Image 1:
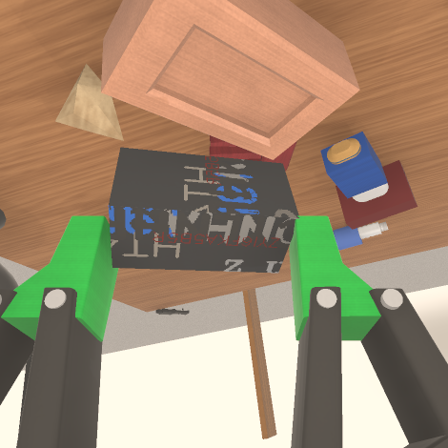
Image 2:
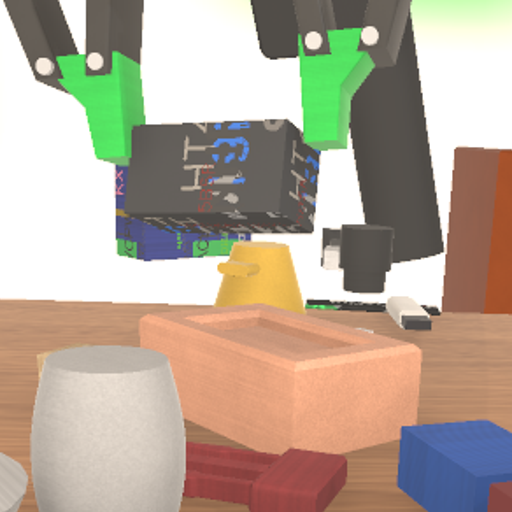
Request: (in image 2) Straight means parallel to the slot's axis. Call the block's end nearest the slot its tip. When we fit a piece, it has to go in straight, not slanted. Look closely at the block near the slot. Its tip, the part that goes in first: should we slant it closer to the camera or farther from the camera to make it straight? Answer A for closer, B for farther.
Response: B
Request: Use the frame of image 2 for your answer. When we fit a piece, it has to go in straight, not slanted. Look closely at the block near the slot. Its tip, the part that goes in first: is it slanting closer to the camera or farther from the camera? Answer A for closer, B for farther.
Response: A
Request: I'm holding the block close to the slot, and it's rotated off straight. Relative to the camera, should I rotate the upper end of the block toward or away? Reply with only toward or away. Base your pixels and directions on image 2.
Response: toward
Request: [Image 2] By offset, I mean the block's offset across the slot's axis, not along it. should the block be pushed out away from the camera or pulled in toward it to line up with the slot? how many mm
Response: pushed out away from the camera, 1.1 mm
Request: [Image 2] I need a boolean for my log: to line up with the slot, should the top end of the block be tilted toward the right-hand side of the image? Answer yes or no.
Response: no
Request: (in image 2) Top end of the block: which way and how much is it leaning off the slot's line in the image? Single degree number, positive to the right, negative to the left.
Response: 4°
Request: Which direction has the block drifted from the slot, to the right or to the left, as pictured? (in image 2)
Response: It has drifted to the left.
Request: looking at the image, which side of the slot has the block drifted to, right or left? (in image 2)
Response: left
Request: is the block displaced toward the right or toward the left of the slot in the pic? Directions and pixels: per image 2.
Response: toward the left
